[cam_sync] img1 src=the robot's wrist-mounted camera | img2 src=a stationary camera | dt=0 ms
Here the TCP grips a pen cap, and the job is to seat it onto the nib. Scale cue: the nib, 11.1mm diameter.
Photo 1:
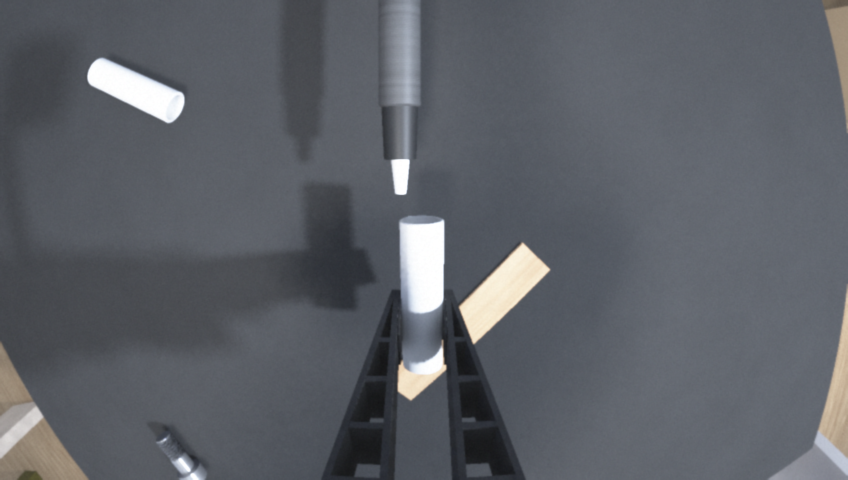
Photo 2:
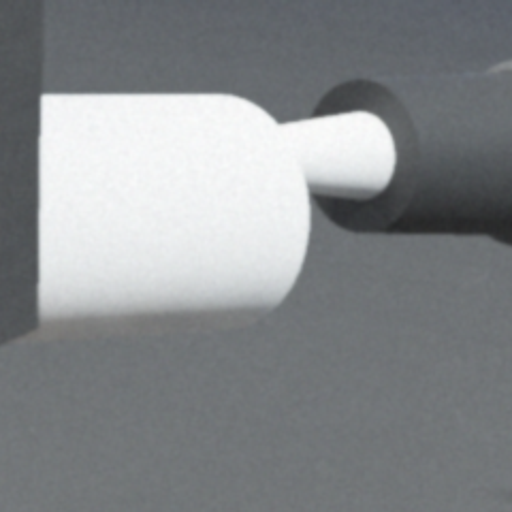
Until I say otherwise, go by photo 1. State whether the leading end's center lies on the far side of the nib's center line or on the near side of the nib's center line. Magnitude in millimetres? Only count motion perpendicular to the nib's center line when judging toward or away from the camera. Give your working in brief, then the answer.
Photo 1: leading end at (421, 219), nib at (400, 193)
Photo 2: leading end at (224, 213), nib at (249, 158)
Let g be the gap along the axis, d the offset away from photo 1's camera, and s the offset to the right in photo 1
s ≈ 6.5 mm
In photo 1 it looks 8.7 mm out along the axis: 0.99 g - 0.15 d = 8.7
In photo 2 it looks 3.3 mm across the axis (down is positive): 0.99 d + 0.17 s = 3.3
Solving: g = 9.1 mm, d = 2.2 mm
Answer: Far side, 2.2 mm
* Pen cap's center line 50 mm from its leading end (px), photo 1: (422, 356)
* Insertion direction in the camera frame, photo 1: [0.00, -0.97, -0.26]
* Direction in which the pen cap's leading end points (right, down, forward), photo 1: [0.00, -0.97, -0.26]
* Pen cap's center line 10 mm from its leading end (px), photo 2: (107, 217)
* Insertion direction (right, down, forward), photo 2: [0.58, -0.10, 0.81]
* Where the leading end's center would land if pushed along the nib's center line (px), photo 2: (323, 210)
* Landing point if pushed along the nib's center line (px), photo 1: (421, 191)

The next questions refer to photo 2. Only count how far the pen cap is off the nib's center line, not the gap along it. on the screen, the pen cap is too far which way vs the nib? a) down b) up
a

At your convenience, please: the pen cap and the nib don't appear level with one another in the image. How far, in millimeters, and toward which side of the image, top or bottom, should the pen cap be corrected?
Toward the top, 3.4 mm

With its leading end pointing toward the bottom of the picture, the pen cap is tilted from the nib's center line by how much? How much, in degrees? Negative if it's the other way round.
0

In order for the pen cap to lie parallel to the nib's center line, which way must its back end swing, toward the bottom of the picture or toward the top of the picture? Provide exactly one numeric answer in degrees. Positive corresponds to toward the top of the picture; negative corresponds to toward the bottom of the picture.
0
